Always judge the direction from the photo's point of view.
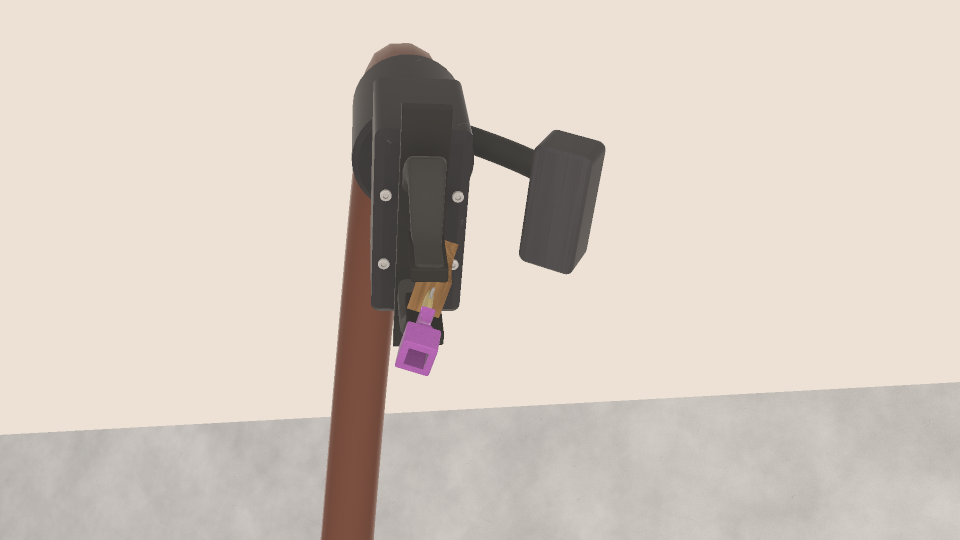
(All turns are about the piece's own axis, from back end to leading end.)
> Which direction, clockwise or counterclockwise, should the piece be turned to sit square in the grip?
Counterclockwise
